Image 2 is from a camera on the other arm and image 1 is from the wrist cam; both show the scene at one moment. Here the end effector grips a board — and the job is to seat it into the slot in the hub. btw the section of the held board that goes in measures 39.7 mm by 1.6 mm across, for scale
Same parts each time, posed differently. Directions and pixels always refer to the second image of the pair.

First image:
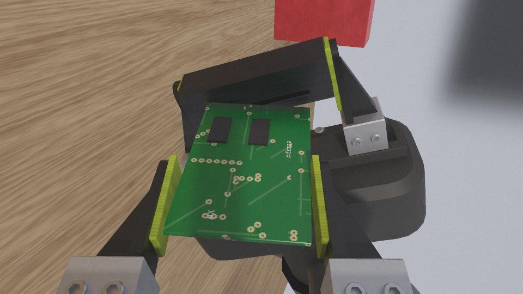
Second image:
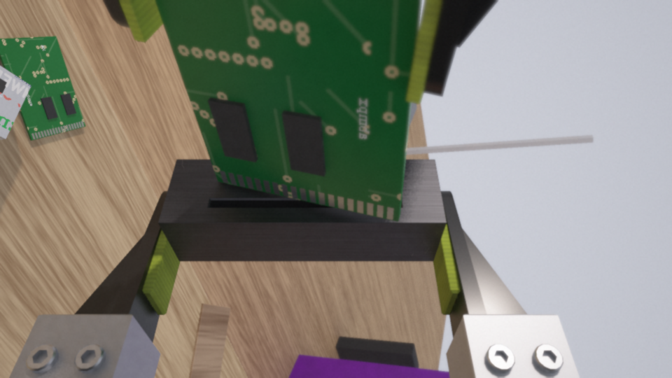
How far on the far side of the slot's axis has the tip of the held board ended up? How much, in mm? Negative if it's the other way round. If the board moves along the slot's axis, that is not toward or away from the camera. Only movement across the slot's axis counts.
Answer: 0.2
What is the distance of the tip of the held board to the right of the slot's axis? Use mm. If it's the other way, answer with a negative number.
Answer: 0.0
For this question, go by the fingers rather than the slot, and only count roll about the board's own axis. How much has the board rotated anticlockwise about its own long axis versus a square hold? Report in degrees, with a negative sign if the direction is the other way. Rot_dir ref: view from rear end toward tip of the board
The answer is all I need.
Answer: 0
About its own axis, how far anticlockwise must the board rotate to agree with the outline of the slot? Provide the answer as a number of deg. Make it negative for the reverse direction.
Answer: 18
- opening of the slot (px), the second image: (305, 203)

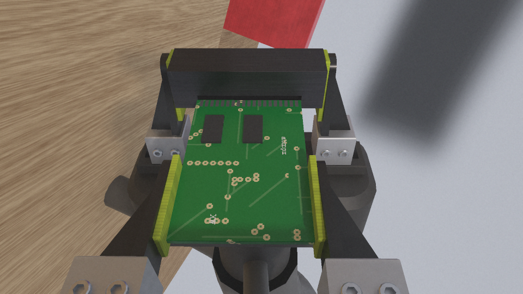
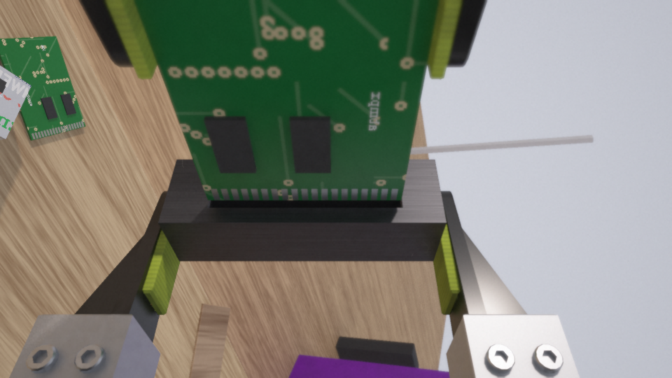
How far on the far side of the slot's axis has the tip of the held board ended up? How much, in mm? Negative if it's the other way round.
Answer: 0.0
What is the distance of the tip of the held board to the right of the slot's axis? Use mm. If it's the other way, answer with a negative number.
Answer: 0.0
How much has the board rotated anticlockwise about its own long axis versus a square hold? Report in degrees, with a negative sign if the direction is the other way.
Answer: 0
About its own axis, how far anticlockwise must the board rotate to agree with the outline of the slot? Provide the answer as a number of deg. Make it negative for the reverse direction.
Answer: 0
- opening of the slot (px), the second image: (305, 203)
